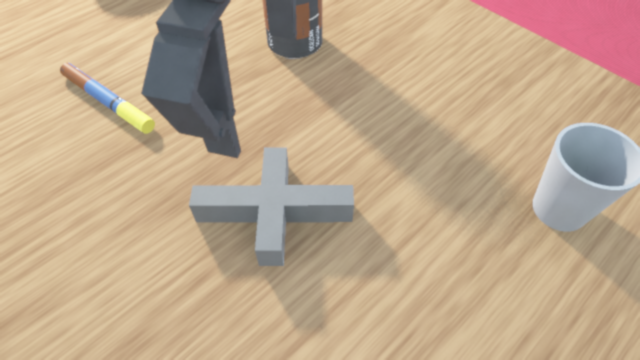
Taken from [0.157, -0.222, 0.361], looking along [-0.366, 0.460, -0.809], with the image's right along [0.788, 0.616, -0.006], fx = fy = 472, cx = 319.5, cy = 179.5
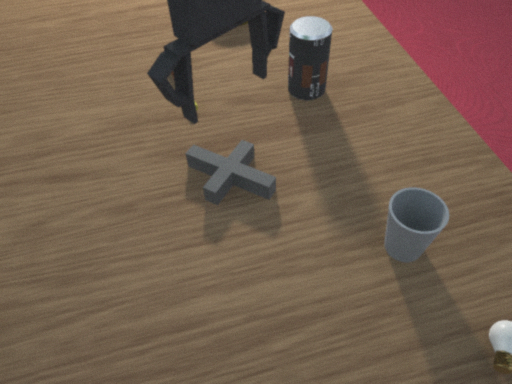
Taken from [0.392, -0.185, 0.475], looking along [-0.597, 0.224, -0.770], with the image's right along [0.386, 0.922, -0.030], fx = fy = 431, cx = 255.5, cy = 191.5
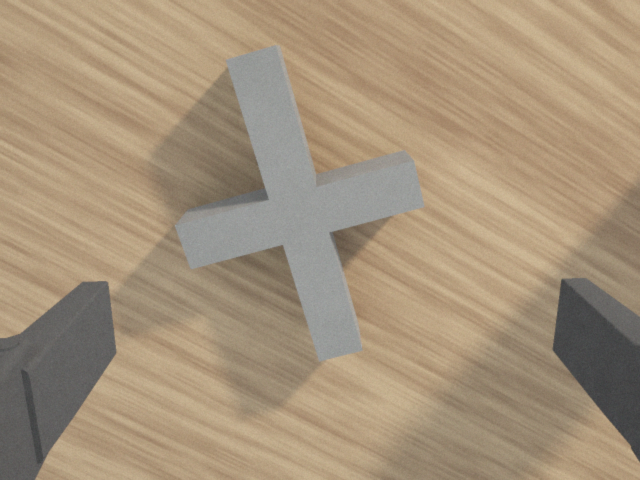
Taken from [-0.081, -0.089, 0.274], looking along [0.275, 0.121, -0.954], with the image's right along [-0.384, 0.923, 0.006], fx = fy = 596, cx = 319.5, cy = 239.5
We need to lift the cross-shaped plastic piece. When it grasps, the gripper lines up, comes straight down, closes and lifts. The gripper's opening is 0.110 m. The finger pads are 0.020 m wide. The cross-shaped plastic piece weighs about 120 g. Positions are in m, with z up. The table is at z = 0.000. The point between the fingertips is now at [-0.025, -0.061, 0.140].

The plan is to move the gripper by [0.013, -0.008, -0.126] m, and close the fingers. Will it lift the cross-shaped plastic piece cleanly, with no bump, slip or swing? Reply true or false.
true
